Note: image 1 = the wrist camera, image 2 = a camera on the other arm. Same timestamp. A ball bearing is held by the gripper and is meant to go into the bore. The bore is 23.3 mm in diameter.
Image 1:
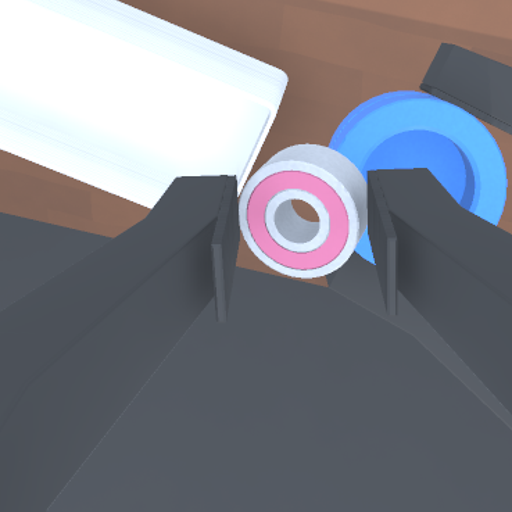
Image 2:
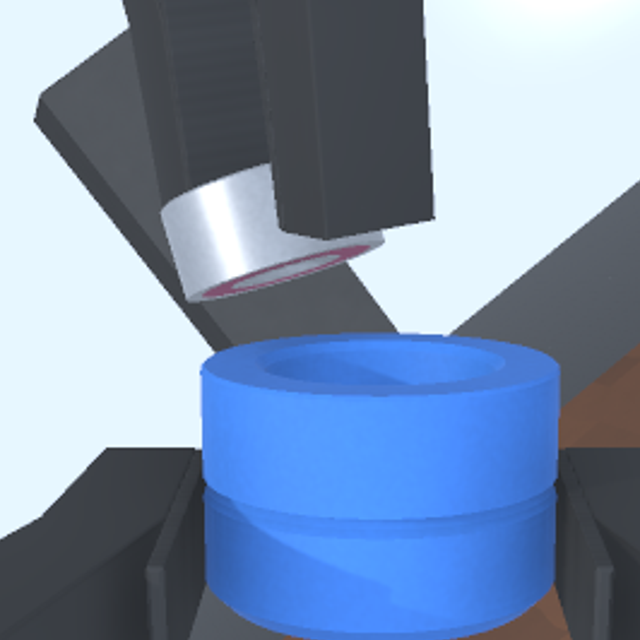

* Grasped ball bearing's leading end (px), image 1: (312, 201)
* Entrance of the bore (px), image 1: (417, 188)
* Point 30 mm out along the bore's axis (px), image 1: (443, 221)
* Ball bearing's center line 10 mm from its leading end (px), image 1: (297, 220)
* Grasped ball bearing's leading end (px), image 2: (286, 271)
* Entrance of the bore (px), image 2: (380, 360)
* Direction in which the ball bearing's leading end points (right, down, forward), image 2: [0.29, 0.96, 0.03]
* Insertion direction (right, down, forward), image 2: [0.00, 0.97, 0.23]
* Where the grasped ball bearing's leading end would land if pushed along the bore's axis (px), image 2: (287, 331)
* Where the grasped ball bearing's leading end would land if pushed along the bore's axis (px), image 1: (312, 194)

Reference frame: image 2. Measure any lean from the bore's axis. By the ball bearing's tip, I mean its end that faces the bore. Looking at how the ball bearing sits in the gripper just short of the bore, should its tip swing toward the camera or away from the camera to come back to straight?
Its tip should swing 12° away from the camera.

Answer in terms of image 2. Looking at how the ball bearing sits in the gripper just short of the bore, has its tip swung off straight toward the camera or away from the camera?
Its tip has swung 12° toward the camera.

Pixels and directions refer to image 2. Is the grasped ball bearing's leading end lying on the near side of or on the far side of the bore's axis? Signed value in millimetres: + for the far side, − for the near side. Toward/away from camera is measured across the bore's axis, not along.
+18.8

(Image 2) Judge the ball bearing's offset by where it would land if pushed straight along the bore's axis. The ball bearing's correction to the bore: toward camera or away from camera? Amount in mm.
Toward camera, 18.8 mm.

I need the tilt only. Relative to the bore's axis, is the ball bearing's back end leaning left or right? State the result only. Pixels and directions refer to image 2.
Left

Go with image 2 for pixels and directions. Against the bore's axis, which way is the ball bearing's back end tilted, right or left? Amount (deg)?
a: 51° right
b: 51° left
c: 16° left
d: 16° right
c

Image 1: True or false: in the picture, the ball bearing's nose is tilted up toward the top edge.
True

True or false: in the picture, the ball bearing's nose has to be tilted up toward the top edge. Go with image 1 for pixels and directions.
False

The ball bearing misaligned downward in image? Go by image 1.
Yes

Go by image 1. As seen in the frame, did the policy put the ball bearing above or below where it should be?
Below
